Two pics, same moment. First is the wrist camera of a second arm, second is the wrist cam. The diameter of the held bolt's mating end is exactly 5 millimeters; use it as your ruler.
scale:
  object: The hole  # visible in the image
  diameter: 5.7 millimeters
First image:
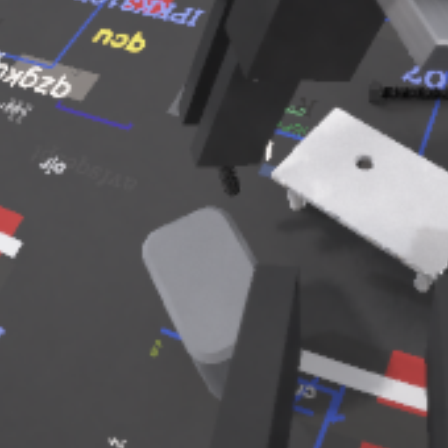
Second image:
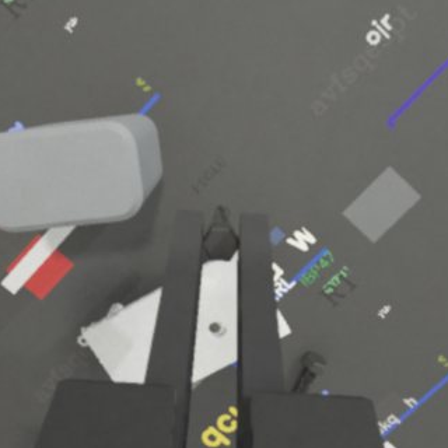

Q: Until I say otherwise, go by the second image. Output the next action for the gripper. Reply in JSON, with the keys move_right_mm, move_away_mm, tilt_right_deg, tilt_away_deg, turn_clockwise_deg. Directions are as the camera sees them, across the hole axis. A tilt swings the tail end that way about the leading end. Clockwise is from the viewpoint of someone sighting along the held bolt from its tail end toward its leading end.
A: {"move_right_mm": -1.8, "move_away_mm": 43.1, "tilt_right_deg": 1, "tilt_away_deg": 3, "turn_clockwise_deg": 0}
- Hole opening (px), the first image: (364, 162)
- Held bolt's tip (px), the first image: (232, 189)
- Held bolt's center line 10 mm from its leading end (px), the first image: (227, 171)
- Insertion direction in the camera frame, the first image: [-0.04, 0.56, 0.83]
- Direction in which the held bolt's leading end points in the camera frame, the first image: [0.01, 0.52, 0.85]
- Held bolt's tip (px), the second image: (222, 212)
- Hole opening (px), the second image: (216, 330)
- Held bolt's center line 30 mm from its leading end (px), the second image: (220, 243)
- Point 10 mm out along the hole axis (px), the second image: (216, 348)
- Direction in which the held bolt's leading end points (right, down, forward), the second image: [0.03, -0.09, 1.00]
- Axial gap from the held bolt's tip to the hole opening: 7.2 mm
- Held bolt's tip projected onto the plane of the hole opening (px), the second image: (222, 206)
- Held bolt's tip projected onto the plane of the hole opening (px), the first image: (235, 202)
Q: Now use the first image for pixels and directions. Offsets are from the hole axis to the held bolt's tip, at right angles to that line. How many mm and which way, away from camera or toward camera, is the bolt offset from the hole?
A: 12.8 mm toward the camera.
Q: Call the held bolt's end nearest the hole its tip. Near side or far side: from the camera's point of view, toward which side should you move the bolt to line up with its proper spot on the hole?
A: Far side
